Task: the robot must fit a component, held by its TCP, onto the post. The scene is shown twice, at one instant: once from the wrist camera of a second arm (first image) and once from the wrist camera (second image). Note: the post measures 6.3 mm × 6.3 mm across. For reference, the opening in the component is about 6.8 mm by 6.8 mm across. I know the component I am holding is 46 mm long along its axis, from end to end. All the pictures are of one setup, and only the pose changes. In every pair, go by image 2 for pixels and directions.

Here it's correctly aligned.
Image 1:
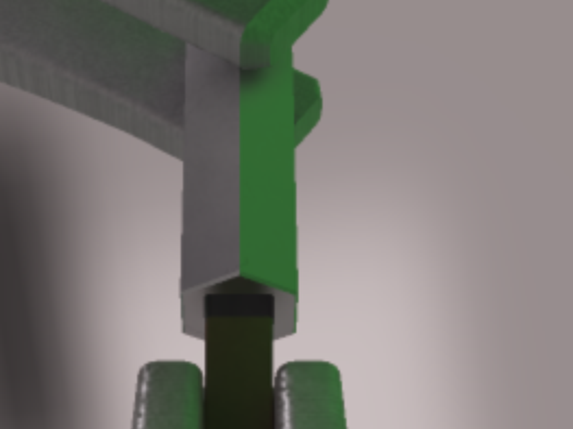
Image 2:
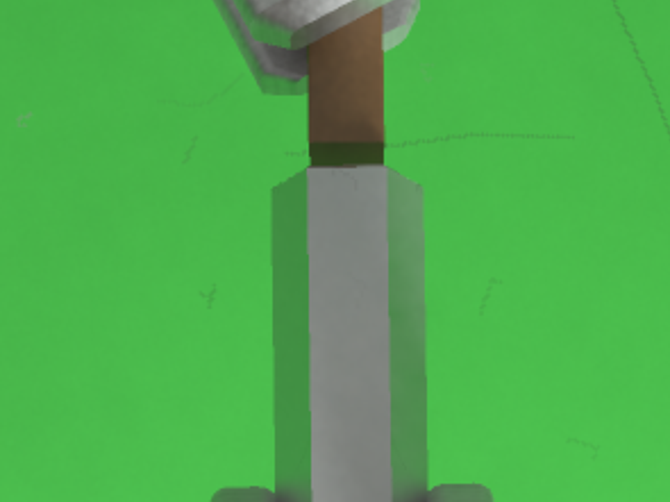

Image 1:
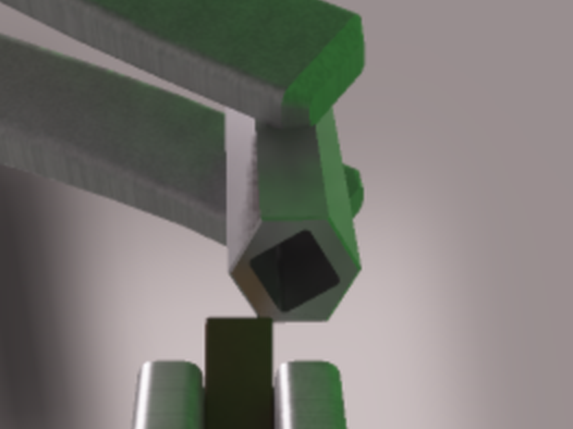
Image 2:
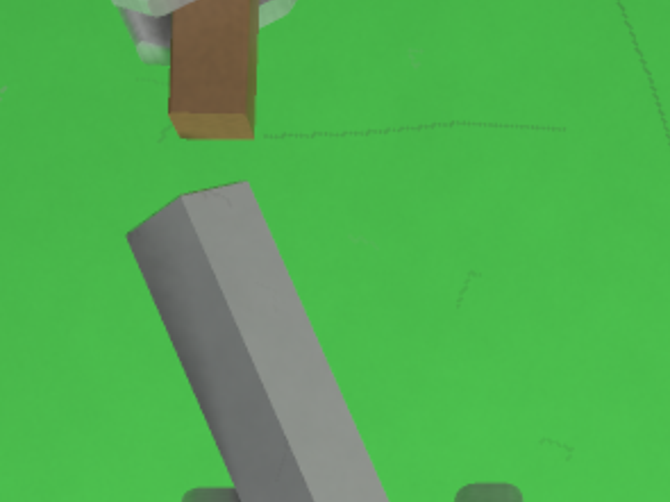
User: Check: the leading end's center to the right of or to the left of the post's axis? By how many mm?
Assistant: left, 1 mm
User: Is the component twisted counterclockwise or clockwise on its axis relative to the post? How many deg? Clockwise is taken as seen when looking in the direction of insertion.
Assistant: clockwise, 31°
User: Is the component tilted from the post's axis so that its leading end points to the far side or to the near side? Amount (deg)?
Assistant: far side, 5°
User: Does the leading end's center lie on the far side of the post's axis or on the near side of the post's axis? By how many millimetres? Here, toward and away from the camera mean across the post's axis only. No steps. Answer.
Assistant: far side, 6 mm
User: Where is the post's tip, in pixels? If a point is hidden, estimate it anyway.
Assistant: [212, 126]

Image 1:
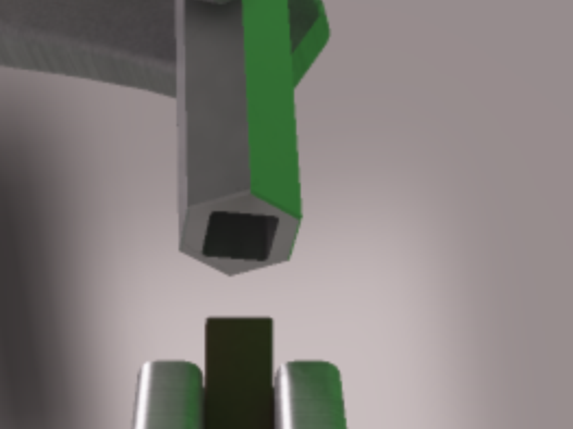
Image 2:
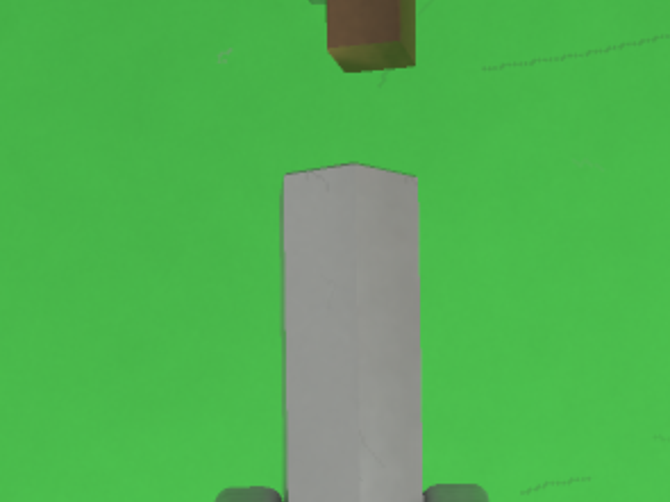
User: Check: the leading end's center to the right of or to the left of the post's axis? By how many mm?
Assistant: left, 2 mm
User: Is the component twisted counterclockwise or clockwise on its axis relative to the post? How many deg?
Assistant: counterclockwise, 9°
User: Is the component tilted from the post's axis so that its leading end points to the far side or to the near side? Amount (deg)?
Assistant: far side, 2°
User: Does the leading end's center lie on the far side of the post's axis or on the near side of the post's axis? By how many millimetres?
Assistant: far side, 1 mm
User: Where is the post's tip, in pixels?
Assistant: [371, 57]

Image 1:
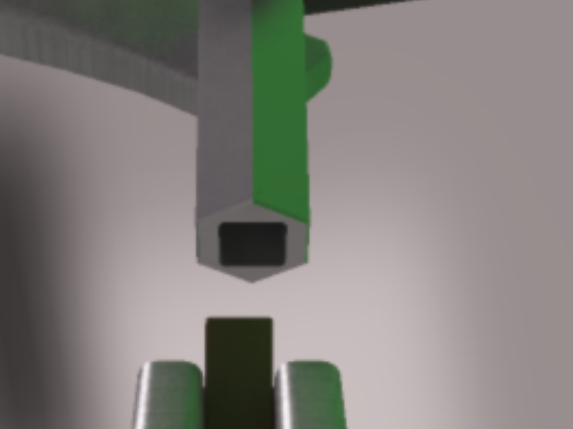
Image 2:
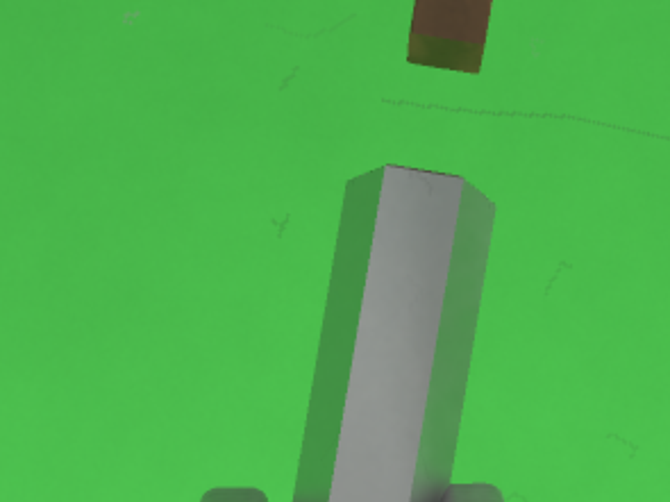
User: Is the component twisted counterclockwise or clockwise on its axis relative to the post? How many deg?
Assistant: 0°
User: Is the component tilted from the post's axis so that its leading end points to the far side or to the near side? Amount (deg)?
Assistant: 0°
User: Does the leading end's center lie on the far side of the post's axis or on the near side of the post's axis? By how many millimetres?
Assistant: far side, 1 mm
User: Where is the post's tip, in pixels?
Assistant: [444, 54]

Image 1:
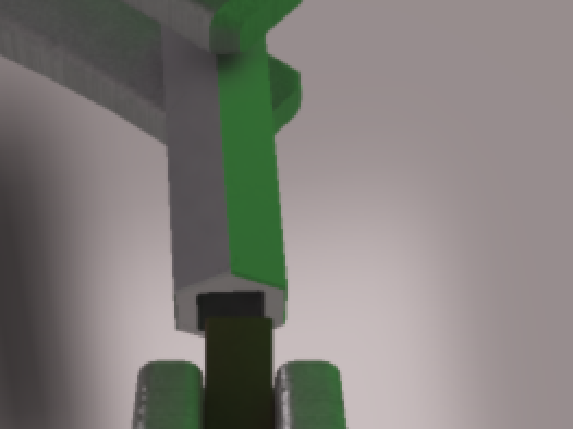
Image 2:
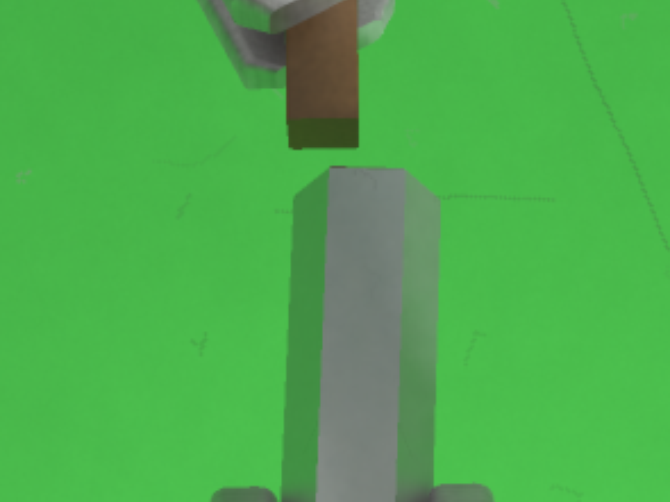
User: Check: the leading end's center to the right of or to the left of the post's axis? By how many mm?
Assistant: right, 4 mm
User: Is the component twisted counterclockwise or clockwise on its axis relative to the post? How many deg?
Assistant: 0°
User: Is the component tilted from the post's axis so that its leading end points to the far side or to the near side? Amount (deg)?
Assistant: far side, 3°
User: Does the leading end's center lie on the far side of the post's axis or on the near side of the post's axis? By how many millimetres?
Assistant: near side, 1 mm
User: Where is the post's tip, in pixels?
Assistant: [323, 133]

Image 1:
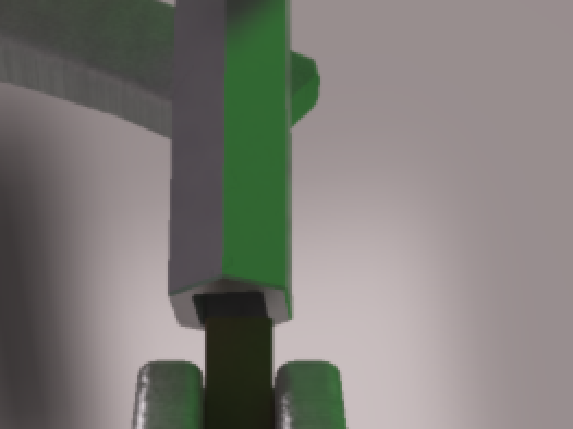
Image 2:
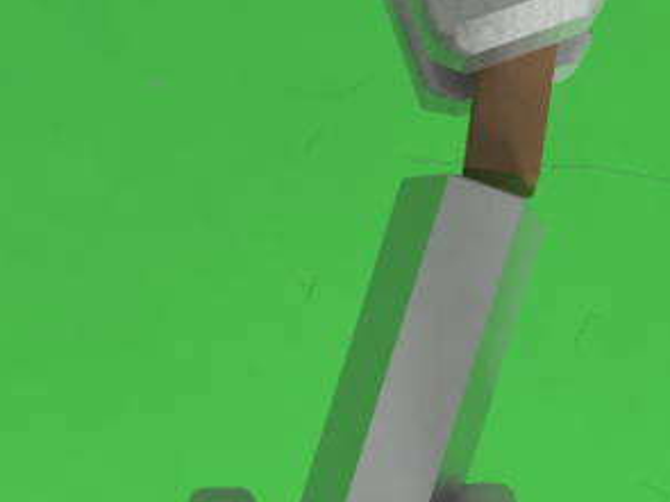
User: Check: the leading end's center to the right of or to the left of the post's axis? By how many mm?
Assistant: left, 2 mm
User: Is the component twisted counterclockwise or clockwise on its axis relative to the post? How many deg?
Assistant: clockwise, 7°
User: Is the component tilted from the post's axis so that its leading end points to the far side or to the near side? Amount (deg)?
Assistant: 0°
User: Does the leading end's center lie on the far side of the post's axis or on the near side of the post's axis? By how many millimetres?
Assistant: near side, 1 mm
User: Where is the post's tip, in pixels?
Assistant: [498, 183]
